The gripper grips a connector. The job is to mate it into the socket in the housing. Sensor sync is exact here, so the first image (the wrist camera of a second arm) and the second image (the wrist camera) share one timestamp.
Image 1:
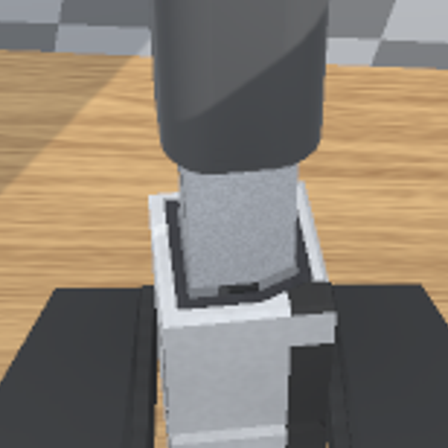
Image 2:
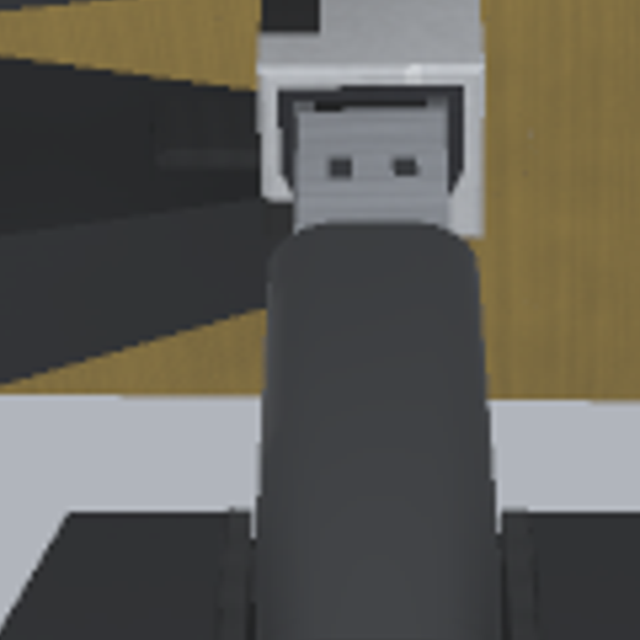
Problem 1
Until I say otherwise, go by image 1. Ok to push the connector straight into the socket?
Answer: Yes. It's lined up and straight, so push it straight in.
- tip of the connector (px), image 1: (236, 242)
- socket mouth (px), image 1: (237, 246)
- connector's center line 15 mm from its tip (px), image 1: (235, 83)
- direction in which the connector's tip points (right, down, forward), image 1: [0.05, 0.76, 0.64]
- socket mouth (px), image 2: (371, 158)
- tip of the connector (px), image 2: (371, 161)
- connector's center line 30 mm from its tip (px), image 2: (376, 545)
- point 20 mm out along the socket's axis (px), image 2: (374, 393)
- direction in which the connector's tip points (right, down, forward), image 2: [0.05, -0.54, 0.84]
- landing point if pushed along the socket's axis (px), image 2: (371, 156)
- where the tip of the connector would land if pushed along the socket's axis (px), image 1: (236, 246)
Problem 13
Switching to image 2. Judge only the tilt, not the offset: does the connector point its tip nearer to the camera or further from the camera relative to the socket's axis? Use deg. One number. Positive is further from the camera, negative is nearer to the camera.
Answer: 0.0
